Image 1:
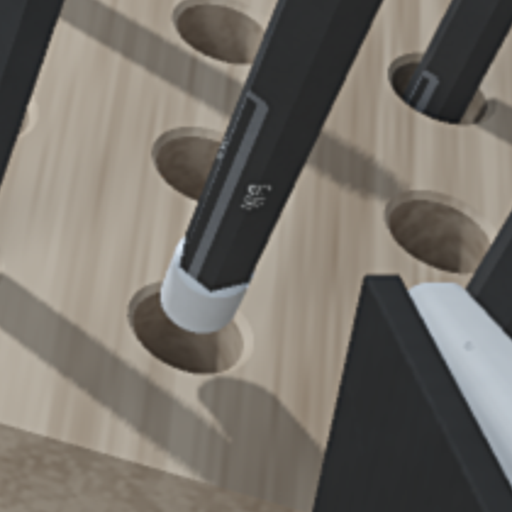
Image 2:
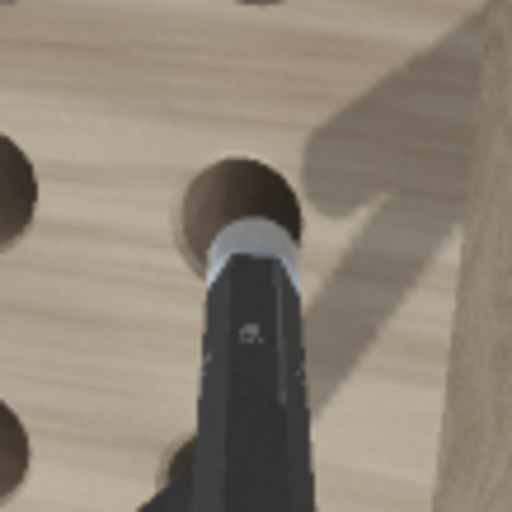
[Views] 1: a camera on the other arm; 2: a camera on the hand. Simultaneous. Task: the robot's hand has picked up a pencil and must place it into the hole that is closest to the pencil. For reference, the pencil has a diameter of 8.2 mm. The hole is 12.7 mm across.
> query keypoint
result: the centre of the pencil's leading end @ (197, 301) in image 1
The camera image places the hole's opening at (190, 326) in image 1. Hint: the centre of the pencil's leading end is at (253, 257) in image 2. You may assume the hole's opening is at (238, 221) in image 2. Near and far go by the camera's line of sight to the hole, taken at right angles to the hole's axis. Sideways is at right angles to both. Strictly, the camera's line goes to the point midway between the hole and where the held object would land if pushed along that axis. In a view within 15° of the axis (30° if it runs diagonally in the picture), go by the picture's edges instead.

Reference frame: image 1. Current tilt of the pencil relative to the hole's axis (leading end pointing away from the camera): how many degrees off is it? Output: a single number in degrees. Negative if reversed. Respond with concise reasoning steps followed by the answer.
If it were straight, the pencil would be seen about 49° from end-on
It's seen about 28° from end-on
Its back end leans 49 - 28 = 21° towards the camera, so its leading end points away from the camera
Answer: 21

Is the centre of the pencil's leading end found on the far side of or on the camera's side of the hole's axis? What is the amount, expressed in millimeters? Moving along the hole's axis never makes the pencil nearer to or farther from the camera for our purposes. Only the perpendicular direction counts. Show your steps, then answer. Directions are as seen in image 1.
Image 1: leading end at (197, 301), hole at (190, 326)
Image 2: leading end at (253, 257), hole at (238, 221)
Let g be the gap along the axis, d the offset away from image 1's camera, and s the offset to the right in image 1
s ≈ -0.4 mm
In image 1 it looks 2.8 mm out along the axis: 0.74 g + 0.67 d = 2.8
In image 2 it looks 3.6 mm across the axis (down is positive): -0.69 d - 0.73 s = 3.6
Solving: g = 8.1 mm, d = -4.8 mm
Answer: 4.8 mm to the camera's side

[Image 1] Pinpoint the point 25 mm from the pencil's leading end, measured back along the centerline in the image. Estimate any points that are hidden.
(246, 190)

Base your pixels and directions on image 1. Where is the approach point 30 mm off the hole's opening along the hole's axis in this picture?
(283, 126)

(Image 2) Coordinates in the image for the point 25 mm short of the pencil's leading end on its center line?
(253, 350)

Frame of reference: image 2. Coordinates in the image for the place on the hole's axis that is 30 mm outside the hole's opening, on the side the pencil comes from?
(111, 282)

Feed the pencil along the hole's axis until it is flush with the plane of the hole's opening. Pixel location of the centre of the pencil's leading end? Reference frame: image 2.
(281, 242)

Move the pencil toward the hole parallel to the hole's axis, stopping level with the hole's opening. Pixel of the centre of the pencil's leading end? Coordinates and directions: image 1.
(174, 351)

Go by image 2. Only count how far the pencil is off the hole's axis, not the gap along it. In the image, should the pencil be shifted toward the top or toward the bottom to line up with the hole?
Toward the top

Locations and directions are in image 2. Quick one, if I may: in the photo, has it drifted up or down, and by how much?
Down, 3.7 mm

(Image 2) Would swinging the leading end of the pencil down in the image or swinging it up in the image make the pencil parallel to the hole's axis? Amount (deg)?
15° down

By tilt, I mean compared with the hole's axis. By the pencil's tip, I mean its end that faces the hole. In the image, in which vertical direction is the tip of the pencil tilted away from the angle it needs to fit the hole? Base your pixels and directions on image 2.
Up
